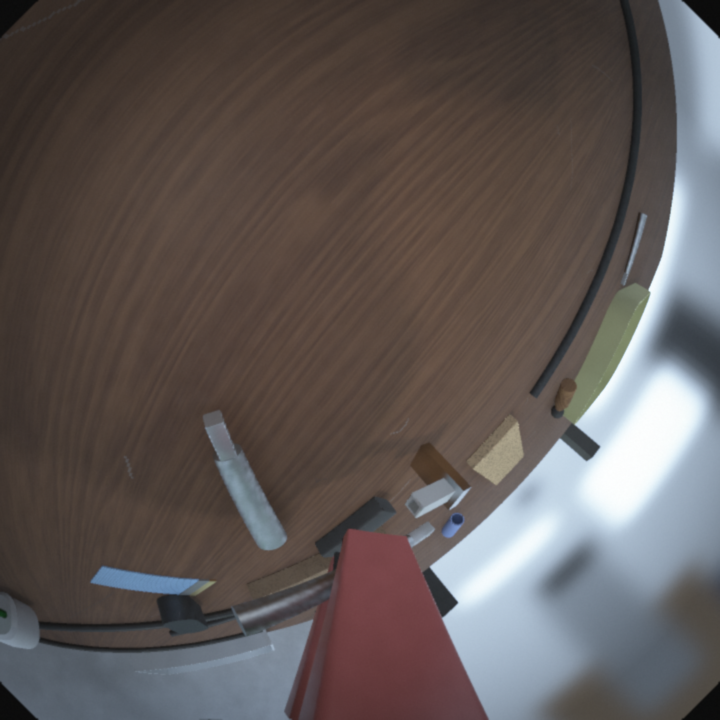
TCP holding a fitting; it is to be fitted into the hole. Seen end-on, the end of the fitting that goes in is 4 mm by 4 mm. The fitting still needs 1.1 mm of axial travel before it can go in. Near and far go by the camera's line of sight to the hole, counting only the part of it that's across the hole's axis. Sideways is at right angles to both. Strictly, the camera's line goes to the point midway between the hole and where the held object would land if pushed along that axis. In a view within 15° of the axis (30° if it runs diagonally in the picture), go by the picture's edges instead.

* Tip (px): [428, 528]
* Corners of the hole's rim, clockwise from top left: [412, 497], [419, 507], [414, 514], [407, 504]
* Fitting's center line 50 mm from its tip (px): [296, 600]
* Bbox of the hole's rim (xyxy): [407, 497, 419, 514]
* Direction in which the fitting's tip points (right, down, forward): [0.77, -0.05, 0.64]
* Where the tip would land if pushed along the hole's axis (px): [431, 526]
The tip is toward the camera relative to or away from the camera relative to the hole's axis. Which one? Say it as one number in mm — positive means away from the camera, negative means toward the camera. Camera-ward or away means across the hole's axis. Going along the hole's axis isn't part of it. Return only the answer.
-3.3
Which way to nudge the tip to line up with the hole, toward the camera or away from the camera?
Away
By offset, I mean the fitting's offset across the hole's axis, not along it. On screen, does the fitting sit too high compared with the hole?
No
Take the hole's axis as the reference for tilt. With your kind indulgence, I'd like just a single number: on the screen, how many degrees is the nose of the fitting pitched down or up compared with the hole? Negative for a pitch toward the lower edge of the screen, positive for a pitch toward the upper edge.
+3°
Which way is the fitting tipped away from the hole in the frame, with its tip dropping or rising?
rising
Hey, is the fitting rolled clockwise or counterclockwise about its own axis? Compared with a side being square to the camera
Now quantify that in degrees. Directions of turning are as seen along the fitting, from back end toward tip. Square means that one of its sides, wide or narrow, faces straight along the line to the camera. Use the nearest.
Can't tell exactly from this view: somewhere between 8 degrees clockwise and 26 degrees counterclockwise. A closer look or another angle would help.
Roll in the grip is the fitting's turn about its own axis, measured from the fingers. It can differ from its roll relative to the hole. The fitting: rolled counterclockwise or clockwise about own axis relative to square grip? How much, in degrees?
Unclear from this view: probably between 24 degrees clockwise and 10 degrees counterclockwise. I'd look again from closer, or from another side.
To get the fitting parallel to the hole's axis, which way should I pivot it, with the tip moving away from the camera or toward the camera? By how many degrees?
Toward, 3 degrees
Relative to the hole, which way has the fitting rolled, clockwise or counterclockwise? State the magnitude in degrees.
Unclear from this view: somewhere between 14 degrees clockwise and 20 degrees counterclockwise. A closer look or another angle would help.
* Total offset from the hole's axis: 10.1 mm
